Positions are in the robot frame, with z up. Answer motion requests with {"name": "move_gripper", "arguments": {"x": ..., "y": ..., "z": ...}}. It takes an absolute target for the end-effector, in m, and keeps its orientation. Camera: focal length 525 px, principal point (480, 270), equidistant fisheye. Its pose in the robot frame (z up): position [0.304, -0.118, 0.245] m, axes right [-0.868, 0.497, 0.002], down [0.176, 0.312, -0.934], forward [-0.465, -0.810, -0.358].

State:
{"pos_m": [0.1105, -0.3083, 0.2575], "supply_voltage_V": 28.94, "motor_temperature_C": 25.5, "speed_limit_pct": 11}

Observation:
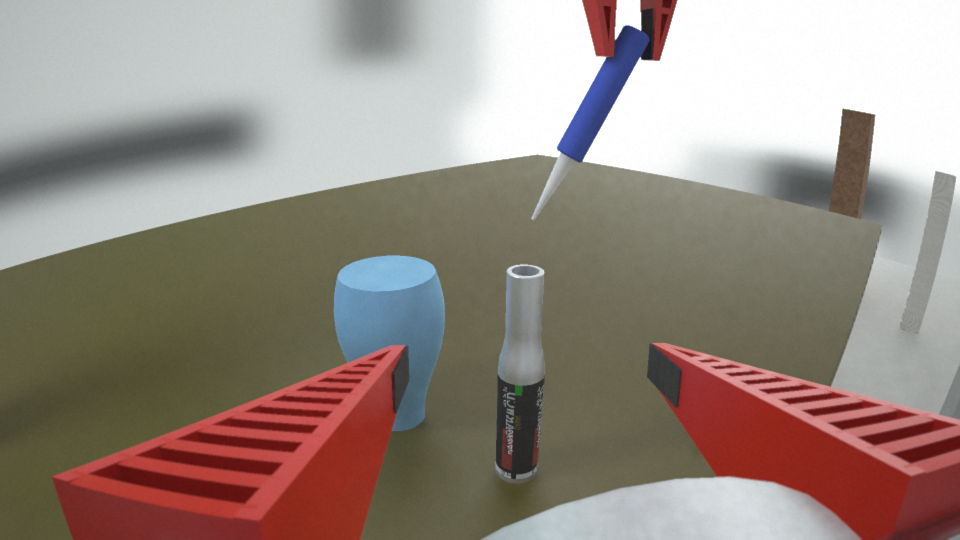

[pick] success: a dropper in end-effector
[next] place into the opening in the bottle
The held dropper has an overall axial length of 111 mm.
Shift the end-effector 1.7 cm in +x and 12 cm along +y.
{"name": "move_gripper", "arguments": {"x": 0.1275, "y": -0.1883, "z": 0.2575}}
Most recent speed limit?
11%
